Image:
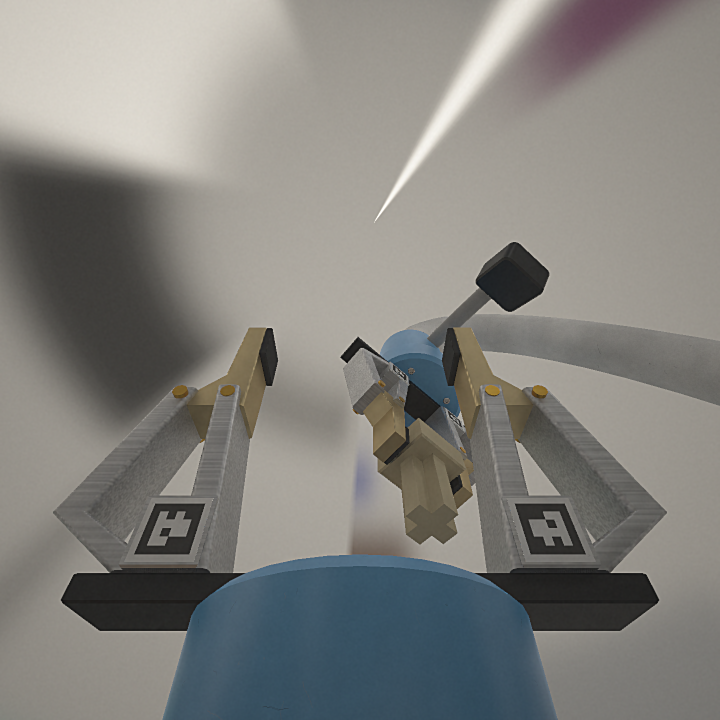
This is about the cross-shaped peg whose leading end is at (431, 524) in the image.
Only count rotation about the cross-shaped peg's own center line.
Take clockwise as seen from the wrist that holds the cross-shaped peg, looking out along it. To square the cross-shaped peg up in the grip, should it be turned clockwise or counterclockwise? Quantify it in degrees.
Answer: clockwise, 2.0°
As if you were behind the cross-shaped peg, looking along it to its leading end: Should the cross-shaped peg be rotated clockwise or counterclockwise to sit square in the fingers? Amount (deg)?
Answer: clockwise, 2.0°
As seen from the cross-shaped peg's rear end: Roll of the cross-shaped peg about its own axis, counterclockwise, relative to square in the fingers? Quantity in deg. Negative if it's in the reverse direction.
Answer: 2.0
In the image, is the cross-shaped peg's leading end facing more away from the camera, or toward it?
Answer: toward
